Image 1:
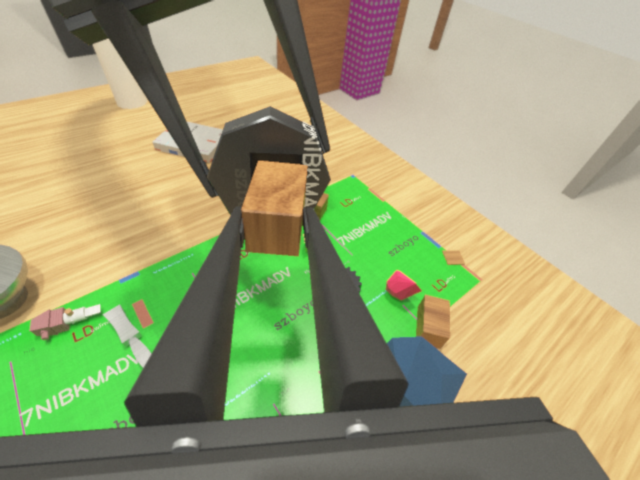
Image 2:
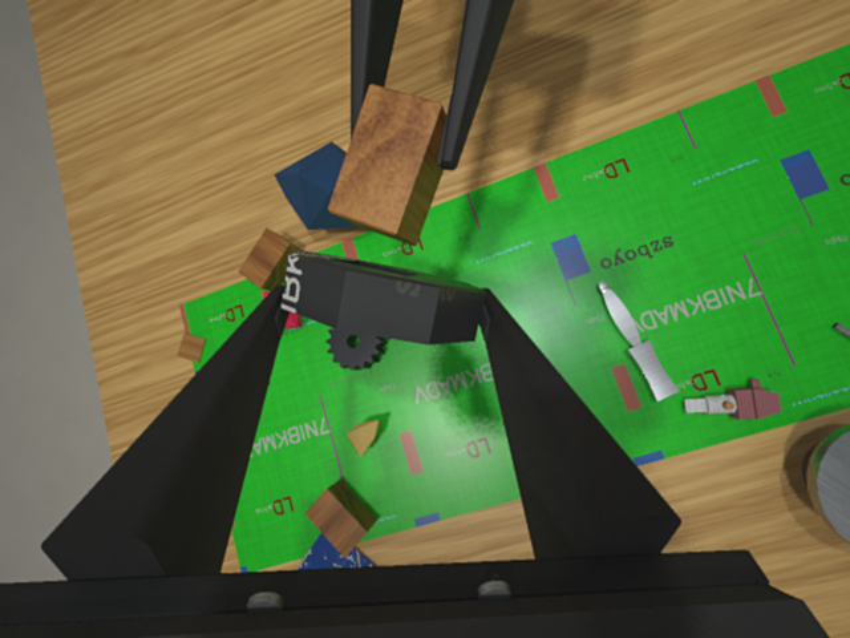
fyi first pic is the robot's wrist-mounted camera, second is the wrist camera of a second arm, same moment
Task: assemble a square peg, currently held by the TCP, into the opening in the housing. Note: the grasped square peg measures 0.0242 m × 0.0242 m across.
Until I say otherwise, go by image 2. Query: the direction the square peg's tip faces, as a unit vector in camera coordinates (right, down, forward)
[-0.34, 0.93, 0.10]
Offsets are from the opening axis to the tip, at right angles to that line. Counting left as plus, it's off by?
4.2 mm
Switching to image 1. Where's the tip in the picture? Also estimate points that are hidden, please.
(282, 183)
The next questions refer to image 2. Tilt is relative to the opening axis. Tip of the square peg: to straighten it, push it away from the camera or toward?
Away
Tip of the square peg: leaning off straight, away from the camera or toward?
Toward
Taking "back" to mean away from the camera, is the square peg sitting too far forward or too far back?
too far forward
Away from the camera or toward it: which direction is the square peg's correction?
Away from the camera.
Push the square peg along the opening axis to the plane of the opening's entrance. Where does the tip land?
(368, 265)
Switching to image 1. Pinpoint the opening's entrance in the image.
(276, 177)
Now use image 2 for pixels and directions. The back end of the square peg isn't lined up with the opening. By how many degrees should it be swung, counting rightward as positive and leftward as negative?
-9°
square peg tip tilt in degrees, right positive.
-9
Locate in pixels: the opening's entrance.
(380, 267)
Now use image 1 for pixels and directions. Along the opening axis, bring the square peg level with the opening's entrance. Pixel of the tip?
(282, 173)
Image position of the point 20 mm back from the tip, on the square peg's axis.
(278, 206)
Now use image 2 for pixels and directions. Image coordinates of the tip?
(374, 230)
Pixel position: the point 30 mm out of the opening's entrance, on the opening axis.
(396, 179)
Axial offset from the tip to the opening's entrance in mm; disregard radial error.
12.0 mm
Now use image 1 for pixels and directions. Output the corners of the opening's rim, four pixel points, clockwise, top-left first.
(249, 152), (302, 154), (299, 199), (251, 198)
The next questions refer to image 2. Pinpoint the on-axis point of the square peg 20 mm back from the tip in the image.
(394, 172)
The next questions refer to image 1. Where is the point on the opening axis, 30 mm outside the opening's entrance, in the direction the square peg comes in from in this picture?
(276, 205)
